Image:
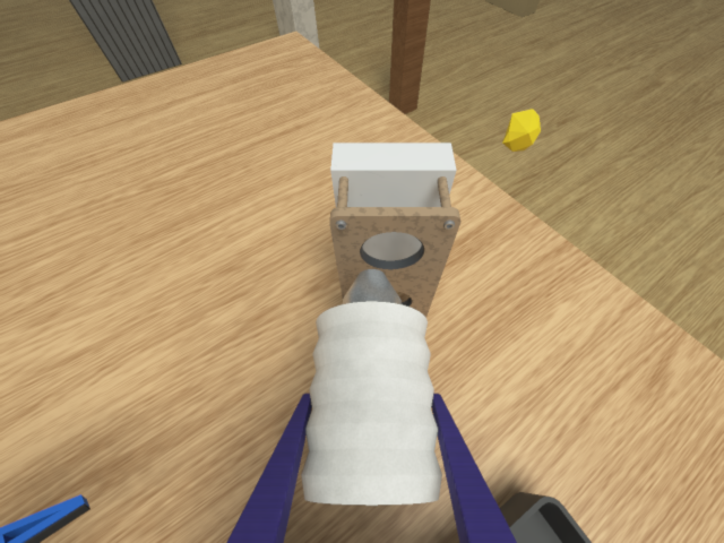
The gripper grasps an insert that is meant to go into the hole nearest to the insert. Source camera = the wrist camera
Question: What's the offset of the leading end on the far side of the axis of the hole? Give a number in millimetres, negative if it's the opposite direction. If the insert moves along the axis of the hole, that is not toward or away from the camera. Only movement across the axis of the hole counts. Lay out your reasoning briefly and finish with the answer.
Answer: Leading end at [371, 276], hole at [392, 252]
Gap along the axis ≈ 8.0 mm
Pushed straight in, it lands at [371, 264]
Its miss has a component of 11.3 px farther from the camera
Scale that way ≈ 1.01 px/mm
Offset = 11.3 / 1.01 = 11.2 mm
Answer: 11.2
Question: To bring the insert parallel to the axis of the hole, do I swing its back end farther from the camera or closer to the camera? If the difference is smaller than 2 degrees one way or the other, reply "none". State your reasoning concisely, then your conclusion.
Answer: Leading end at [371, 276]
50 mm back along its center line: [371, 366]
If it were straight, that would be at [371, 366]
The difference has a component of 0.0 px farther from the camera
At about 0.58 px/mm, that's 0.0 / 0.58 = 0.0 mm
Its back end leans asin(0.0 / 50) = 0° that way
Answer: none
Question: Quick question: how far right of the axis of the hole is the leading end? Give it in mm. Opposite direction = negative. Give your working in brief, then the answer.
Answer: Leading end at [371, 276], hole at [392, 252]
Gap along the axis ≈ 8.0 mm
Pushed straight in, it lands at [371, 264]
Its miss has a component of 20.6 px left
Scale that way ≈ 1.8 px/mm
Offset = 20.6 / 1.8 = 11.4 mm
Answer: -11.4
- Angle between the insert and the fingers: 36 degrees
